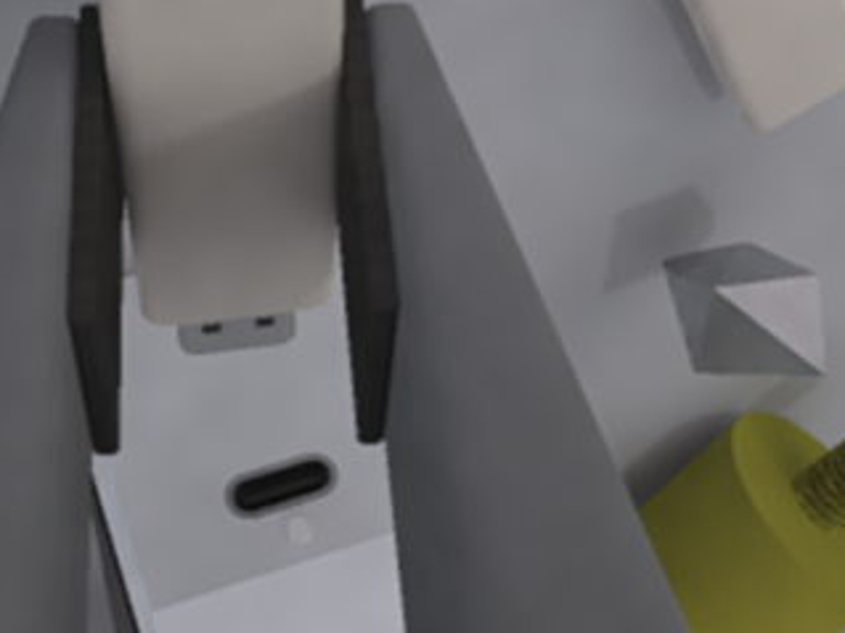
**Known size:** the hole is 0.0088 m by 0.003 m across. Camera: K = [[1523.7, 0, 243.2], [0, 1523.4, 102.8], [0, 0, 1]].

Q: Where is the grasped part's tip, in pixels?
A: [237, 337]

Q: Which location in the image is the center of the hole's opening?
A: [281, 485]

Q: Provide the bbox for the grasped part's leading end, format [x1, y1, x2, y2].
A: [178, 317, 295, 357]

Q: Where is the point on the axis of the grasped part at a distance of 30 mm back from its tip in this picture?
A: [221, 37]

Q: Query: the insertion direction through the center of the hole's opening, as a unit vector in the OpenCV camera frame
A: [0.01, 0.64, 0.77]

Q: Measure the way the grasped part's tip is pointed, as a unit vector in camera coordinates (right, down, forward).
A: [0.03, 0.67, 0.74]

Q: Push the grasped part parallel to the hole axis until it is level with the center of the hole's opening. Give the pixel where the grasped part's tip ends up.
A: [240, 511]

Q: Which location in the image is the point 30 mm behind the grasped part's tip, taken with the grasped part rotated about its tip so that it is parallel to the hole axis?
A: [231, 54]

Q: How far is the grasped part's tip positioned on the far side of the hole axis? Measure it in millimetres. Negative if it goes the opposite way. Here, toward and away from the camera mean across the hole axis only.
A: -2.4

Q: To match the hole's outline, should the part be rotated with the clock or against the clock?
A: against

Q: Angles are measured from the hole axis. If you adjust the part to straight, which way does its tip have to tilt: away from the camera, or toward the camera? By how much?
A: Away from the camera, 2 degrees

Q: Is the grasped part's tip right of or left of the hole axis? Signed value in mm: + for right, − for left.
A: -3.5

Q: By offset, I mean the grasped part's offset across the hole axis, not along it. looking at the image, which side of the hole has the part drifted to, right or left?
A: left

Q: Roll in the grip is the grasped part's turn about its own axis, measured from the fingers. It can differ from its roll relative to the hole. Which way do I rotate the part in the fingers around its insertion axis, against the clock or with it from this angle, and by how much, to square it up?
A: With the clock, 5°
